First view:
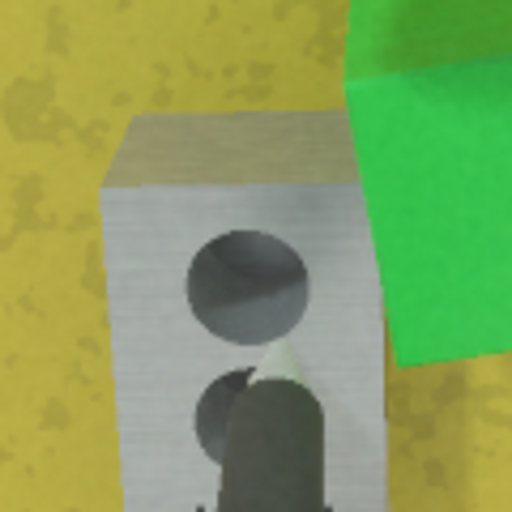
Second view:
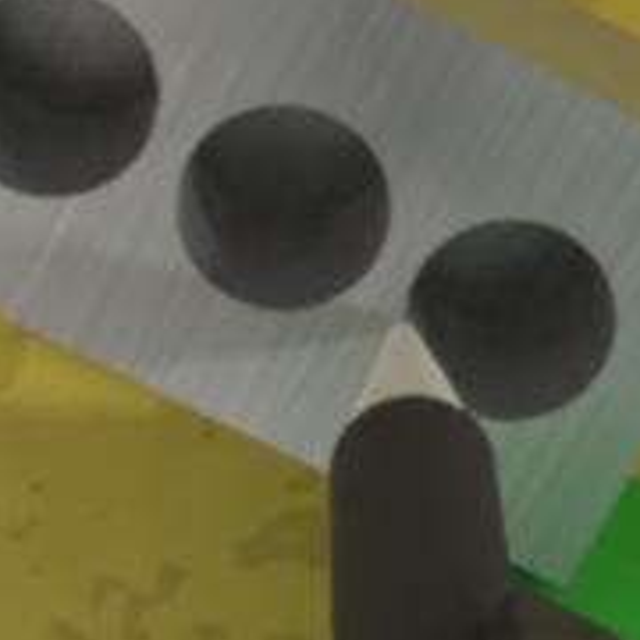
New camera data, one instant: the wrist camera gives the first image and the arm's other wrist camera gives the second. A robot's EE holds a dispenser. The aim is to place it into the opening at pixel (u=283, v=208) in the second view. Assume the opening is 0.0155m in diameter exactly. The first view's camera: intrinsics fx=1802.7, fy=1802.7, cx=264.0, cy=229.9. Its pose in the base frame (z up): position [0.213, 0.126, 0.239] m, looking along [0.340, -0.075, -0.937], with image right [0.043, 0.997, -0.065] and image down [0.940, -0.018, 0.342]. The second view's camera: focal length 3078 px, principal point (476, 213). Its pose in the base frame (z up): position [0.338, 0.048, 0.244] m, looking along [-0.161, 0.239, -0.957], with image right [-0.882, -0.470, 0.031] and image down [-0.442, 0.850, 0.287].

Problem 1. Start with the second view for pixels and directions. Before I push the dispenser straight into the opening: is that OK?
No. Swing the dispenser's back end 3.0° nearer to the camera, pivoting on its tip. Shift the dispenser 8.9 mm to the left and 8.5 mm nearer to the camera. Then slide it straight in.
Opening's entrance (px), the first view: (254, 423)
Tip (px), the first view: (280, 345)
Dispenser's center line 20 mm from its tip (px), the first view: (276, 409)
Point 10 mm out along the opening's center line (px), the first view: (248, 459)
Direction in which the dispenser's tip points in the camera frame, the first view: [0.03, -0.30, 0.95]
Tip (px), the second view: (402, 334)
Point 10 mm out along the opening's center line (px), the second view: (279, 250)
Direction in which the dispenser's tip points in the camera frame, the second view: [-0.05, -0.34, 0.94]
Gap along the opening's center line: 2.1 mm
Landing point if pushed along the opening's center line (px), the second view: (402, 325)
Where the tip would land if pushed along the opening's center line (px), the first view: (281, 338)
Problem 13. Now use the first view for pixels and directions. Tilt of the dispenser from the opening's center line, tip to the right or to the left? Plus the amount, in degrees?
1.7° left
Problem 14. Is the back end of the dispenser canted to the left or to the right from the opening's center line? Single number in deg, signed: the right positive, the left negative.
1.7
